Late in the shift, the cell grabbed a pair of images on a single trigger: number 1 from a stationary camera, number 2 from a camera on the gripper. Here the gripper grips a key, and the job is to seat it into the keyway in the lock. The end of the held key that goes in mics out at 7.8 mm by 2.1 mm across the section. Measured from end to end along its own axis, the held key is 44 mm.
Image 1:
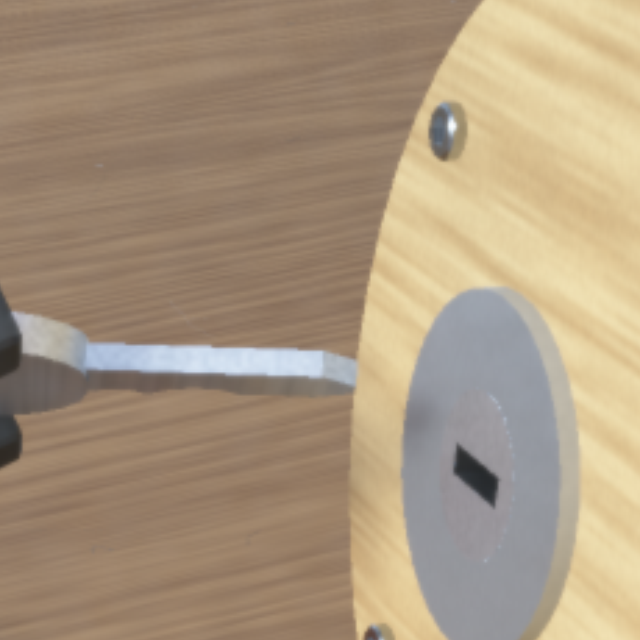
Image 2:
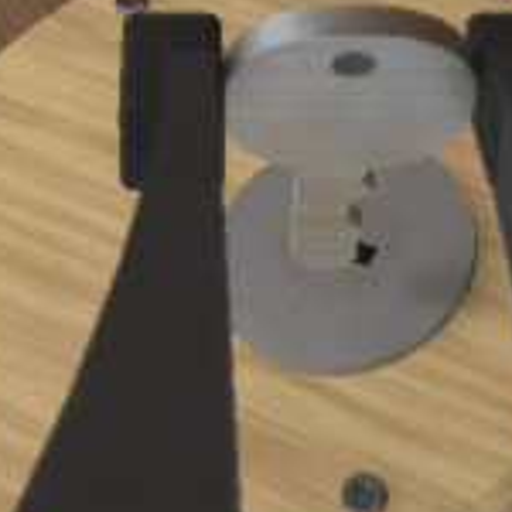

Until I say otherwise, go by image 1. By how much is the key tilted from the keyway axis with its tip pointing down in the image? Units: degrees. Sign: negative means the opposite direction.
5
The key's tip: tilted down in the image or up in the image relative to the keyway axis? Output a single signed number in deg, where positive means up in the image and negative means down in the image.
-5
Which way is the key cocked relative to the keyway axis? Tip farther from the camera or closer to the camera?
Closer
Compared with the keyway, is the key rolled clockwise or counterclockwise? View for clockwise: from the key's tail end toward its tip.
Counterclockwise
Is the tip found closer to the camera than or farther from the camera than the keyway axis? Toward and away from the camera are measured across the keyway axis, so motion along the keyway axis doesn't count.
Farther
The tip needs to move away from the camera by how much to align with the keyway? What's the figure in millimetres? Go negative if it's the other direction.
-1.9
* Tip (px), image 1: [355, 377]
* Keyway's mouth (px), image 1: [476, 475]
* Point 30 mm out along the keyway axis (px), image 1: [118, 498]
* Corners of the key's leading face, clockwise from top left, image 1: [357, 360], [356, 386], [353, 393], [354, 368]
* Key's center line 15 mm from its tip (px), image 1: [166, 370]
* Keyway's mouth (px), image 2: [340, 245]
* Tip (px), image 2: [326, 260]
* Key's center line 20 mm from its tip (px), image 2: [338, 161]
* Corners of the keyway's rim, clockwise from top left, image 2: [314, 223], [379, 248], [367, 267], [303, 241]
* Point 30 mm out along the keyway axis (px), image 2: [276, 65]
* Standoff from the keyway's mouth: 9.3 mm
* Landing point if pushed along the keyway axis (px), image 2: [346, 313]
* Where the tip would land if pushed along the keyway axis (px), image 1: [464, 371]
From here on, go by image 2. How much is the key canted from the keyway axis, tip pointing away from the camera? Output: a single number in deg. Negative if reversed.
13
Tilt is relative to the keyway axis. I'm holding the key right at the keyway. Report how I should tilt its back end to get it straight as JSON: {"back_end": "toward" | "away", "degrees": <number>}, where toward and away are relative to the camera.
{"back_end": "away", "degrees": 13}
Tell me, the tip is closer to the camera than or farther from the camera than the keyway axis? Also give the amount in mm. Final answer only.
8.3 mm closer
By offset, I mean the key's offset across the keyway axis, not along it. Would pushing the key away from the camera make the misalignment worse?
No
